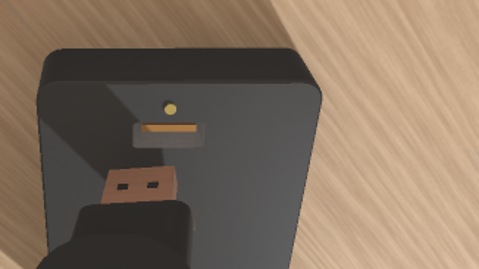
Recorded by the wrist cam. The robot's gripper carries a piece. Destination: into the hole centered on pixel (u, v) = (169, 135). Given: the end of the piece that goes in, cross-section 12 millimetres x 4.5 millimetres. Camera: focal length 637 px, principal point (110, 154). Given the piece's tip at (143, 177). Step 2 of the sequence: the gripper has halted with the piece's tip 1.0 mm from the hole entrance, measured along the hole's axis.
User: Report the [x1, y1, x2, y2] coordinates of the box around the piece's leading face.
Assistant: [108, 164, 177, 189]
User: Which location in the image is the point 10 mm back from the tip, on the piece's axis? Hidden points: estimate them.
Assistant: (136, 211)
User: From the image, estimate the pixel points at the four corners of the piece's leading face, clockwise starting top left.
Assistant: (108, 169), (174, 164), (177, 185), (113, 189)
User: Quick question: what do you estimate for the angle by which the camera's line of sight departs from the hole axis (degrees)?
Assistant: 32
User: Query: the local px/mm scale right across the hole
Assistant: 5.7
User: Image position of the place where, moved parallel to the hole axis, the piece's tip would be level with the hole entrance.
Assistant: (142, 174)
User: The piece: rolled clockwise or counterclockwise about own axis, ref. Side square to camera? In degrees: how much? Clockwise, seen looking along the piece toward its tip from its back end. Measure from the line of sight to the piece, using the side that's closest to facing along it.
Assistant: 17° counterclockwise
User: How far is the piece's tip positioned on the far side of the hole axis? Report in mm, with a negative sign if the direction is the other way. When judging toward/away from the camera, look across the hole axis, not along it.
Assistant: 7.7
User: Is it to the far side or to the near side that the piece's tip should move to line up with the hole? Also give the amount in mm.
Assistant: 7.7 mm to the near side
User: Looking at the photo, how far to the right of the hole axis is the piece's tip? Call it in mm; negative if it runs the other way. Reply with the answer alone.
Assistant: -5.4
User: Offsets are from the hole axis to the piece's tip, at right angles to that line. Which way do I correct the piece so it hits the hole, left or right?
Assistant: right
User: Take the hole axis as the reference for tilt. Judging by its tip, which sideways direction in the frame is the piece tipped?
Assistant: Right
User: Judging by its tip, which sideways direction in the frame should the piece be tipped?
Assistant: Left
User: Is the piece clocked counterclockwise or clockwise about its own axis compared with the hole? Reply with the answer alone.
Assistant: Counterclockwise
